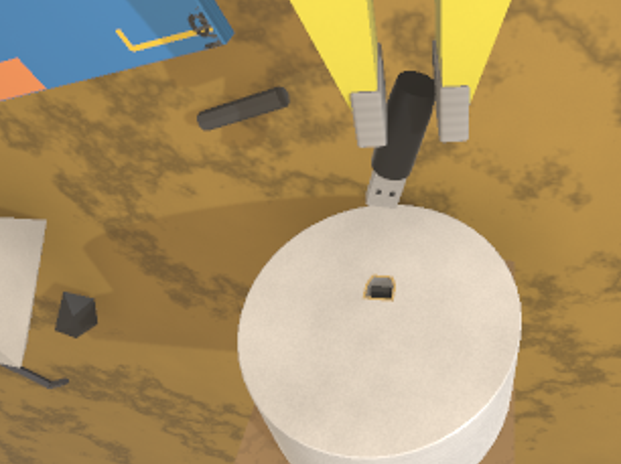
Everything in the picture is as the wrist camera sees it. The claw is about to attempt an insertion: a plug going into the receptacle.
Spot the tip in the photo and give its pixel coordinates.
(380, 197)
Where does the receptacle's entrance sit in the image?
(380, 287)
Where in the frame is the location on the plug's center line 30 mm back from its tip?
(408, 111)
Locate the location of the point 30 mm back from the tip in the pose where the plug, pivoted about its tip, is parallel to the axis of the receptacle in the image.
(369, 107)
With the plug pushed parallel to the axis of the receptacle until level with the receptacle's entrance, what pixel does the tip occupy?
(392, 287)
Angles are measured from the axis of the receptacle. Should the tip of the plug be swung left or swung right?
It should be swung right.
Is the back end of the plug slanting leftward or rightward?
It slants rightward.
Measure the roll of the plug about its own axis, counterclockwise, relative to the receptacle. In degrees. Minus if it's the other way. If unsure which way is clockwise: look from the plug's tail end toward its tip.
10.2
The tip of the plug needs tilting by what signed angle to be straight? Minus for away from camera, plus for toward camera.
+3.2°
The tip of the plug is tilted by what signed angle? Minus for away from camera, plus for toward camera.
-3.2°
